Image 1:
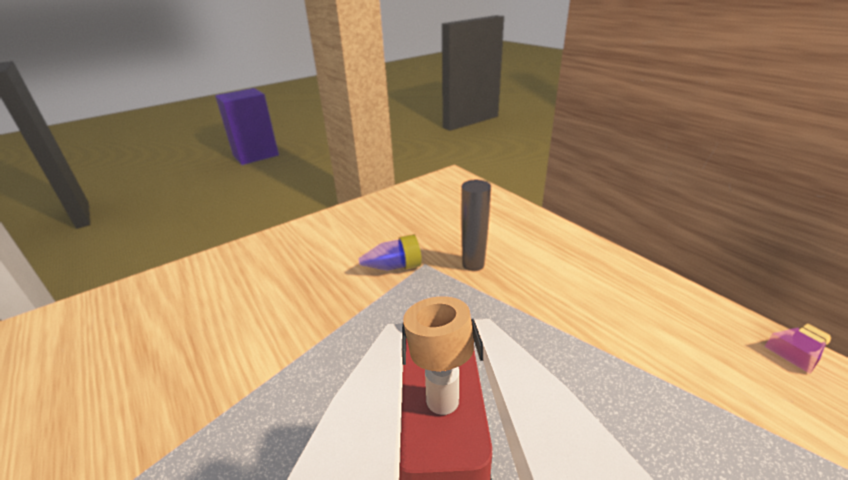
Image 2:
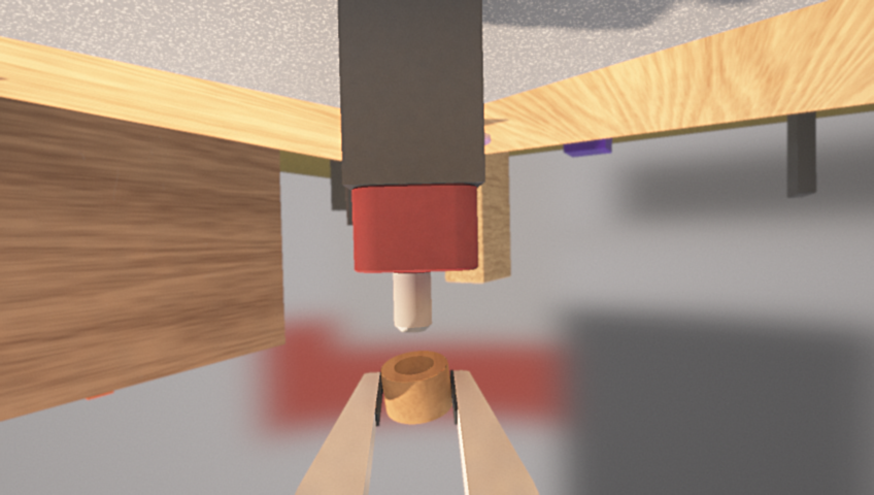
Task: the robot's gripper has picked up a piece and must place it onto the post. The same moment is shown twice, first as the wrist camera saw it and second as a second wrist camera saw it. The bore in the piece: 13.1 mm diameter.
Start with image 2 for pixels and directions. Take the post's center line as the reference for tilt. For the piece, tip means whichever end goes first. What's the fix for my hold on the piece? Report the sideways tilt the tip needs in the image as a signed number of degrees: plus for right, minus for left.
6.4°
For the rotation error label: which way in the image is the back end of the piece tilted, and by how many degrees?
Right, 6.4°
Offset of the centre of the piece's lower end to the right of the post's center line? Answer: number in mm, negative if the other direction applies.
-0.1
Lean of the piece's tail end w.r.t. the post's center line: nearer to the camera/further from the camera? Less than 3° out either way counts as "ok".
further
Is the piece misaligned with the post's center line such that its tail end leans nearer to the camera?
no
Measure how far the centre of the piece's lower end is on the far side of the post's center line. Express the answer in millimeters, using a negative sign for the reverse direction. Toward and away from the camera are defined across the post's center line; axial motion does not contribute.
-1.5
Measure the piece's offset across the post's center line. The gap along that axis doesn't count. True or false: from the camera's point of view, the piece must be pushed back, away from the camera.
True
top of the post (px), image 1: (441, 367)
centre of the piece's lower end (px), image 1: (442, 349)
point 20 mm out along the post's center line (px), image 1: (441, 327)
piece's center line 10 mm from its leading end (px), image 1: (438, 325)
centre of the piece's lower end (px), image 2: (414, 364)
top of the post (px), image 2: (413, 329)
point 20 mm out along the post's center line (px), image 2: (414, 390)
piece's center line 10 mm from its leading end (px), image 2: (418, 393)
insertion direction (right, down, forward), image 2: [-0.02, -1.00, -0.02]
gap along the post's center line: 11.1 mm
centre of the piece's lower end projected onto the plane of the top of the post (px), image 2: (413, 330)
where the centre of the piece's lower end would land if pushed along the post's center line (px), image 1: (442, 370)
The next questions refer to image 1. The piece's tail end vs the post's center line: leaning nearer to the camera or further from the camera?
further
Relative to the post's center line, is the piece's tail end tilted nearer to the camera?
no
